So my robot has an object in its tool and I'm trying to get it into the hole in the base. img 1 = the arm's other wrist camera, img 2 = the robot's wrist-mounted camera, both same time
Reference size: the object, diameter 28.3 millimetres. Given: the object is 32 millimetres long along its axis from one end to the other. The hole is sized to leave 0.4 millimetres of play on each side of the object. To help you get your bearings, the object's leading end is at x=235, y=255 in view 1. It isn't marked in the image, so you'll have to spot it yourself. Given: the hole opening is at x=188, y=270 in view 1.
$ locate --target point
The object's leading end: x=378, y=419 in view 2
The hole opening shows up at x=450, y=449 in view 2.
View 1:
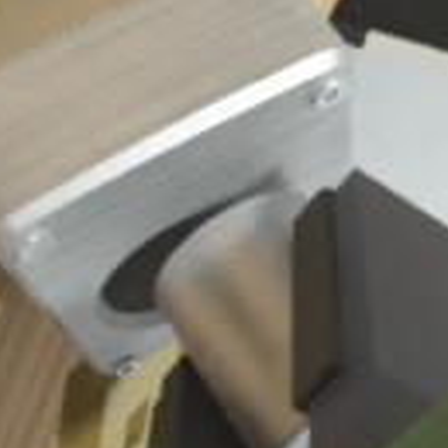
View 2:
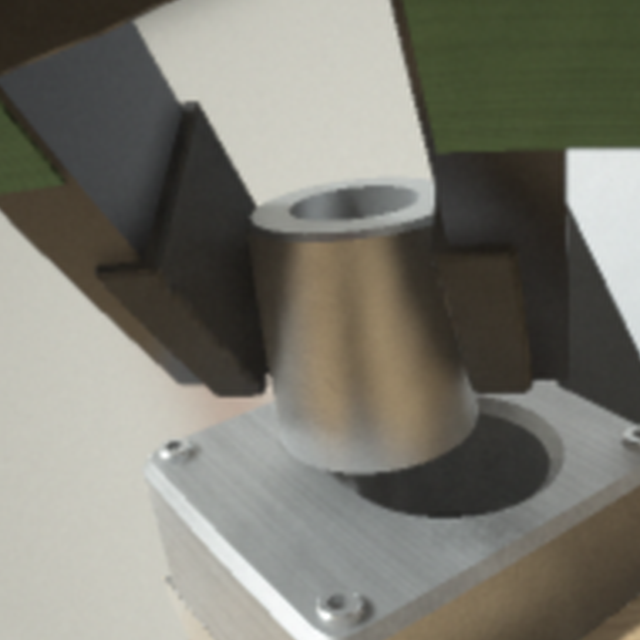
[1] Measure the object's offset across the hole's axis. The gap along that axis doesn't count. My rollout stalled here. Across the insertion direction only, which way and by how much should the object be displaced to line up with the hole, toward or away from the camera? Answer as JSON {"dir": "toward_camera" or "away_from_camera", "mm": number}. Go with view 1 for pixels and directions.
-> {"dir": "away_from_camera", "mm": 6.7}
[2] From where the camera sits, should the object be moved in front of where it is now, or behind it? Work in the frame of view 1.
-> behind
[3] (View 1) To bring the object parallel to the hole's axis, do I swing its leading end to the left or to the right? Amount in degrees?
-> Right, 3°
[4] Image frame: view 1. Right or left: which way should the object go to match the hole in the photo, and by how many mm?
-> Left, 7.6 mm
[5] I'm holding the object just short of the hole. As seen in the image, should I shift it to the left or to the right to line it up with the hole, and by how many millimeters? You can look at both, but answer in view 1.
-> To the left, 7.6 mm
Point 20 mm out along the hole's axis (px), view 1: x=247, y=372
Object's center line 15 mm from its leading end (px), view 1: x=287, y=331
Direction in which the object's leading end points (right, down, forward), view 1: [-0.54, -0.79, 0.29]
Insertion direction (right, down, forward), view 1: [-0.50, -0.82, 0.28]
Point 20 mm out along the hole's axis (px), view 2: x=447, y=322
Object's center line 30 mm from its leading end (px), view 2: x=355, y=214
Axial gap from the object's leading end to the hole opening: 4.9 mm
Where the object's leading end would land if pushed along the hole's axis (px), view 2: x=381, y=448
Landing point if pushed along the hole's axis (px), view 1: x=220, y=230
